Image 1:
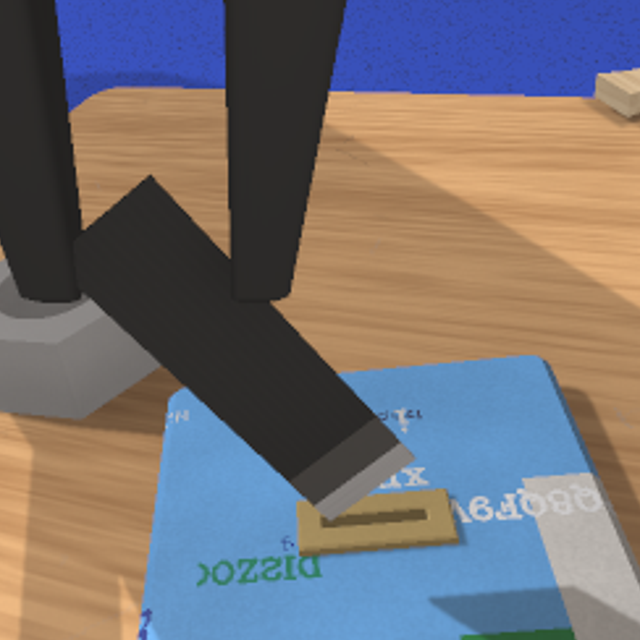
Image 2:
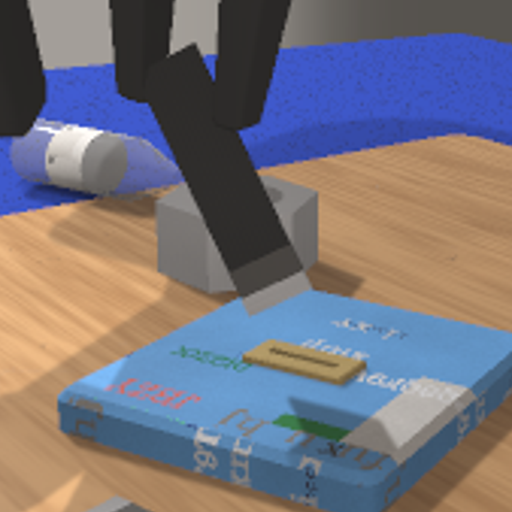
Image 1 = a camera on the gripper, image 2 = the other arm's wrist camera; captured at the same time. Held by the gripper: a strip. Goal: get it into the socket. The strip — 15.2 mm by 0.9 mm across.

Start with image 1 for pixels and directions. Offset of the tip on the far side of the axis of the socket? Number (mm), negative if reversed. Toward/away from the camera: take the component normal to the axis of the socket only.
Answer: -7.7
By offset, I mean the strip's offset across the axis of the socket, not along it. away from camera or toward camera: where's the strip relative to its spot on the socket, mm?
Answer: toward camera, 7.7 mm
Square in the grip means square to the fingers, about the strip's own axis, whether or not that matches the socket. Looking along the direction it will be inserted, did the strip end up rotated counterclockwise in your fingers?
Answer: Yes
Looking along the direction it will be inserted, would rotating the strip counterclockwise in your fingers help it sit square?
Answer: No
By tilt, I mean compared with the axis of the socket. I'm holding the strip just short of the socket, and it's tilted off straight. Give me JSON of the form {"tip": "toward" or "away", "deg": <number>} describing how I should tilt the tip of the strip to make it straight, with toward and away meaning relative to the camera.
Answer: {"tip": "toward", "deg": 2}
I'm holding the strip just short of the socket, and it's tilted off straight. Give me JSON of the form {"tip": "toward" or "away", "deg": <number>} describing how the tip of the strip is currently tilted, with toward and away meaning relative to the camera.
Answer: {"tip": "away", "deg": 2}
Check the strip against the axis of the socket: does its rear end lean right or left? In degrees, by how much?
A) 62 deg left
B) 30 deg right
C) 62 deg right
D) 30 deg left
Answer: D
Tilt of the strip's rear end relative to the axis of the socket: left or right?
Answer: left
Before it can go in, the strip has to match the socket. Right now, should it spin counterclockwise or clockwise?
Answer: clockwise
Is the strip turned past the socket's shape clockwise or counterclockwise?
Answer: counterclockwise
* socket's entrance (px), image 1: (374, 517)
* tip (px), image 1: (371, 488)
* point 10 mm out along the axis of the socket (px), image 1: (371, 472)
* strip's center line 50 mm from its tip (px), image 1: (131, 249)
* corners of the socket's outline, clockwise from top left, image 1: (321, 516), (425, 507), (428, 518), (322, 526)
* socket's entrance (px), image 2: (303, 357)
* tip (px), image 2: (280, 302)
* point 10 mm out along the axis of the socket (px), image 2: (303, 313)
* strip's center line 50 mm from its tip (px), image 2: (175, 81)
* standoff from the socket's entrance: 14.9 mm
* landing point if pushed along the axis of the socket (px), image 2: (281, 369)
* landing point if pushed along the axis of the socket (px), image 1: (376, 556)
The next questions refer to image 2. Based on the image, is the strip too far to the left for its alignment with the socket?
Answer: Yes
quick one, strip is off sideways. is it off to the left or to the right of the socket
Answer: to the left
